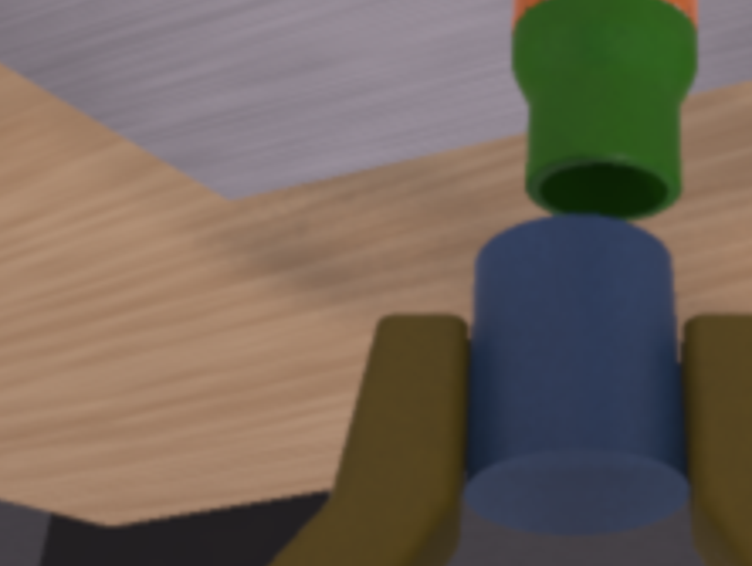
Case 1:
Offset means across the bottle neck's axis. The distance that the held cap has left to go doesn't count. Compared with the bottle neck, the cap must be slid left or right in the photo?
Right
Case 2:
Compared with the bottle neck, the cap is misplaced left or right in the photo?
Left
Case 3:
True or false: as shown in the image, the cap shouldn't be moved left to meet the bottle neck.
True
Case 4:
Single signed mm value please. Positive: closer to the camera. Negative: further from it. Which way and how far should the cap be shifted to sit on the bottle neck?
-5
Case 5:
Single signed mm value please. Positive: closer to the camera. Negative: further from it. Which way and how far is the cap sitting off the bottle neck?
5
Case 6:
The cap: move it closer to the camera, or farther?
Farther
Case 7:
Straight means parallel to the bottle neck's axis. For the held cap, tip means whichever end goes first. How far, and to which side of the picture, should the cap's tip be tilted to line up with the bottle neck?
2.0° to the right
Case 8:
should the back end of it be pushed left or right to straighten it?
left
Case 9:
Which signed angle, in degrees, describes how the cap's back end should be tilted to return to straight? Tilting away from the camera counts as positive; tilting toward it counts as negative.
+7.8°
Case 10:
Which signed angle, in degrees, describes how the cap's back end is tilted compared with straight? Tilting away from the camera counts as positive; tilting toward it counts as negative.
-7.8°
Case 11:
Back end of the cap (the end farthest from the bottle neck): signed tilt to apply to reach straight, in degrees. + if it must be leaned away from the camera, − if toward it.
7.8°
